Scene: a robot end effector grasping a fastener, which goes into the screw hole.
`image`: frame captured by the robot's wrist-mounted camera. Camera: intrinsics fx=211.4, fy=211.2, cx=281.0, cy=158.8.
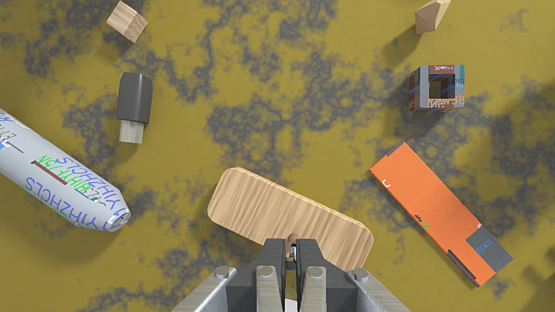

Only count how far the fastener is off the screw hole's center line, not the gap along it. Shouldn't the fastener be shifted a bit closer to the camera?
No

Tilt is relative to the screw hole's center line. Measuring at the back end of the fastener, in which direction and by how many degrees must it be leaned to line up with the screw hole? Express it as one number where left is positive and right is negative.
-4°

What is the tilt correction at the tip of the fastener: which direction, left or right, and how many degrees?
Left, 4°

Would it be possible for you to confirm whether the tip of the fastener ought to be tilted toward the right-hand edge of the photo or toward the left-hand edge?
It ought to be tilted toward the left-hand edge.
